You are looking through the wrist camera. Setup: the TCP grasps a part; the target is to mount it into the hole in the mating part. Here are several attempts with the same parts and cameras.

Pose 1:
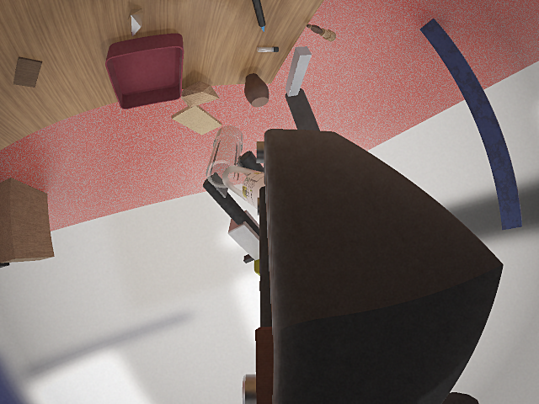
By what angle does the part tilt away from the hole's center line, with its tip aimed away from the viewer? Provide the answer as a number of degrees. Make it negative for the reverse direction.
30
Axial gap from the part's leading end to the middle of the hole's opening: 5.7 mm

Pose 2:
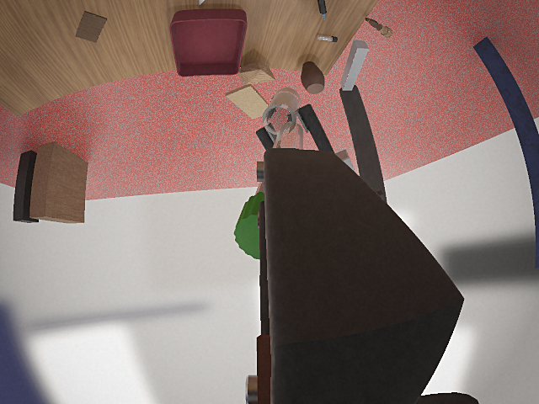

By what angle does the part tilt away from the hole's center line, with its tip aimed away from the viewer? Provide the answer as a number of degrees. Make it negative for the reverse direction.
3

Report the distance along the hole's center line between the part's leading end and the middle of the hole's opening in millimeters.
Unclear from this far: roughly 4 to 22 mm. A closer look would help.

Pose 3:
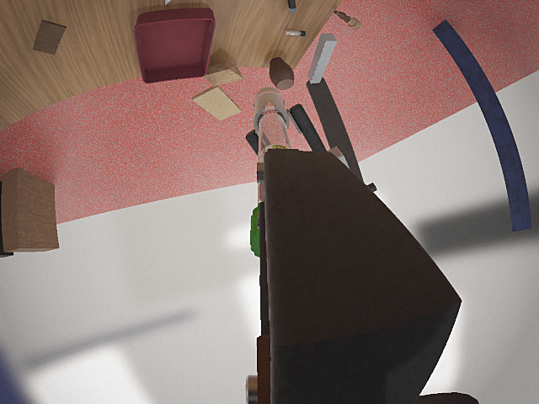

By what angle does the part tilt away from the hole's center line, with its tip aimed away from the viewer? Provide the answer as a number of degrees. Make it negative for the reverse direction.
0
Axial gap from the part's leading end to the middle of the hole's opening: 2.8 mm

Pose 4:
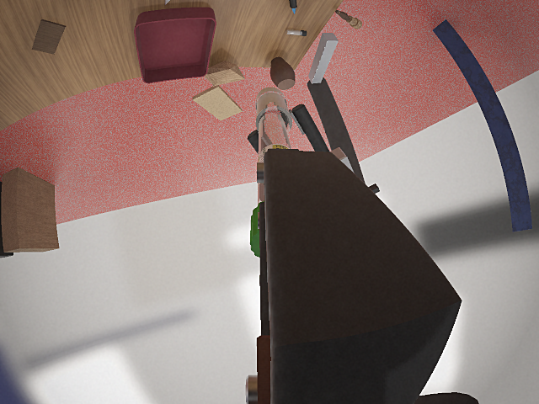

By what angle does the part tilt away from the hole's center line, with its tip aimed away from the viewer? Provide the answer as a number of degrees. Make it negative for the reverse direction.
0
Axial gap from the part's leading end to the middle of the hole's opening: 0.1 mm

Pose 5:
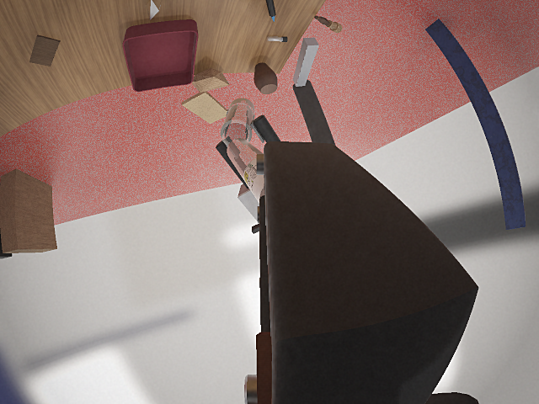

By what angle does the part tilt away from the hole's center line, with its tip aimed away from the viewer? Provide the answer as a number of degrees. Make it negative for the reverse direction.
16
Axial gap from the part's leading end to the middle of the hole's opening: 24.5 mm

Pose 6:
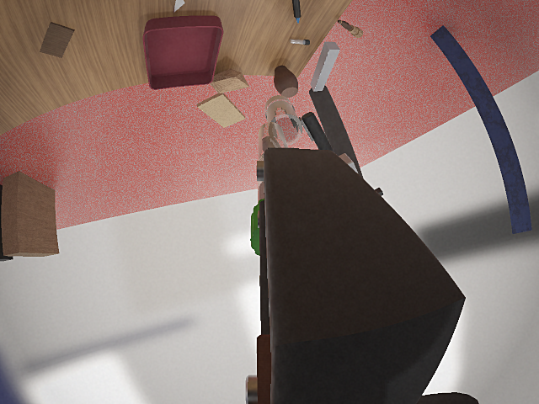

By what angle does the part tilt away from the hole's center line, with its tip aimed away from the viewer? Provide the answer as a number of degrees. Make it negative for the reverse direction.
3
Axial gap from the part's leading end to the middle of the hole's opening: 6.3 mm

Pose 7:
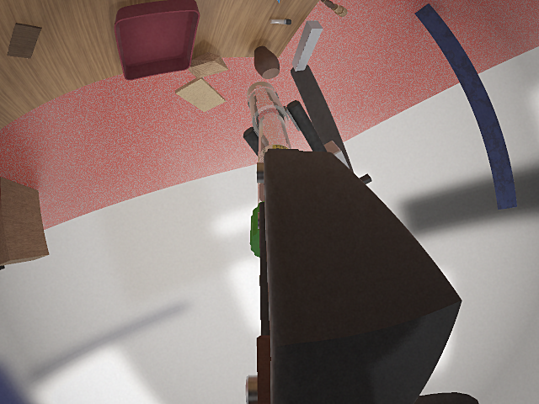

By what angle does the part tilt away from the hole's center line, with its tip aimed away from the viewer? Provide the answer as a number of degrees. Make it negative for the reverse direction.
6
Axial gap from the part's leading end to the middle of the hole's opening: 1.2 mm

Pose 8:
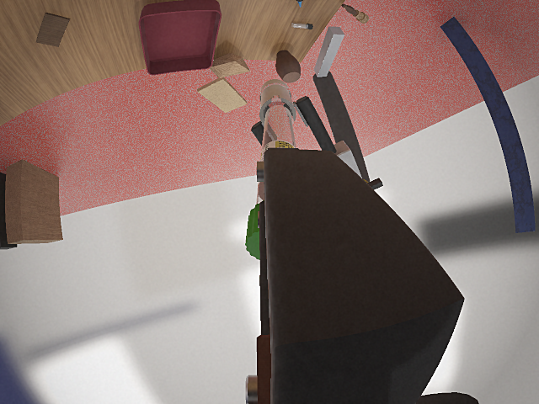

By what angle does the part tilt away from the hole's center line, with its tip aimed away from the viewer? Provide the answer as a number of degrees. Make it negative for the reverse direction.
-2
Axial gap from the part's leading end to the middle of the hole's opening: 3.0 mm
